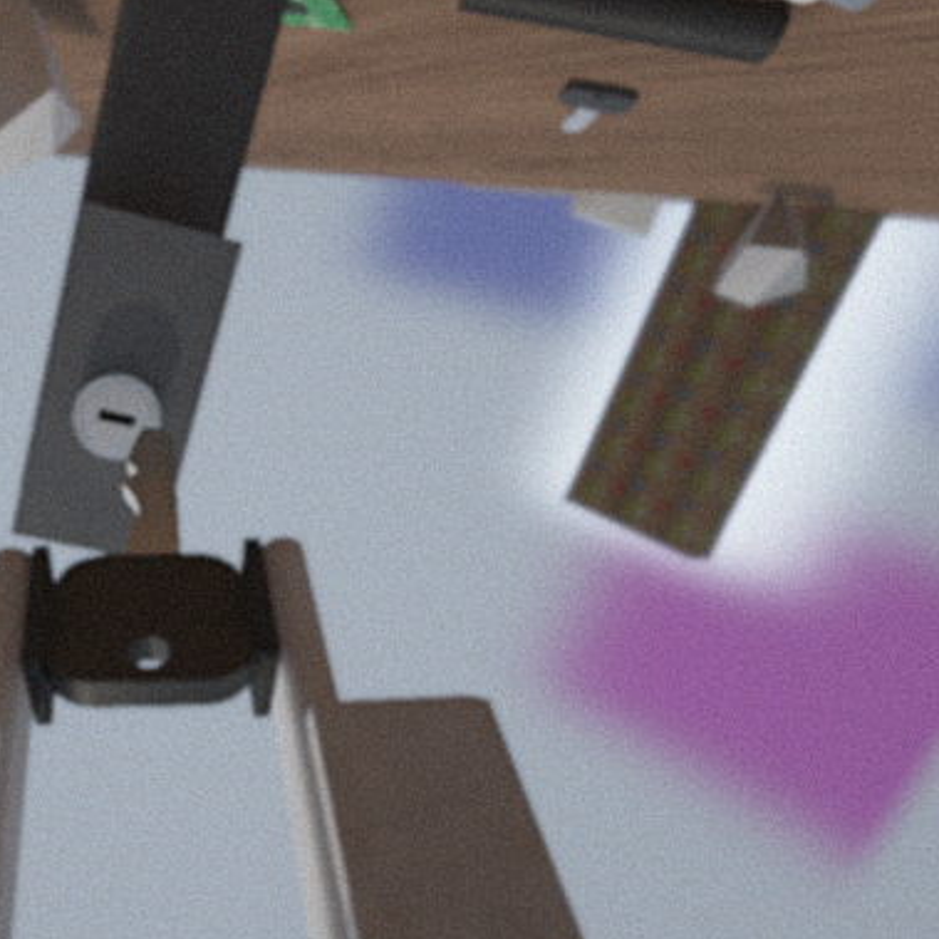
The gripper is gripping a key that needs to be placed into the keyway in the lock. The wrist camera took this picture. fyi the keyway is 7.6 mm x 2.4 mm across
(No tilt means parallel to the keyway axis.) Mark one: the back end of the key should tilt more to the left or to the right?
right
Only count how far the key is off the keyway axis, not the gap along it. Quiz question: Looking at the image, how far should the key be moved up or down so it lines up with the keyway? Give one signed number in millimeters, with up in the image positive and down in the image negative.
-6.2 mm
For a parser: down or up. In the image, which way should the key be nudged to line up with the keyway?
down
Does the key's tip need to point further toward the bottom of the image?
Yes
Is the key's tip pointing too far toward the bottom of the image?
No
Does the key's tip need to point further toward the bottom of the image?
Yes
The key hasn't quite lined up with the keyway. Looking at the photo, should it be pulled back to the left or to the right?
It should be pulled back to the left.
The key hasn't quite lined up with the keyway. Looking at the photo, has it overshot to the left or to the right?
It has overshot to the right.
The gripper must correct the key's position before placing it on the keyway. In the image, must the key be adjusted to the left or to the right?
To the left
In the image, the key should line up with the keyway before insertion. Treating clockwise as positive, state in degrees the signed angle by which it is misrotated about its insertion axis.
-16°
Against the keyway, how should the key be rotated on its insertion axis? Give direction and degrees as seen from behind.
Clockwise 16°
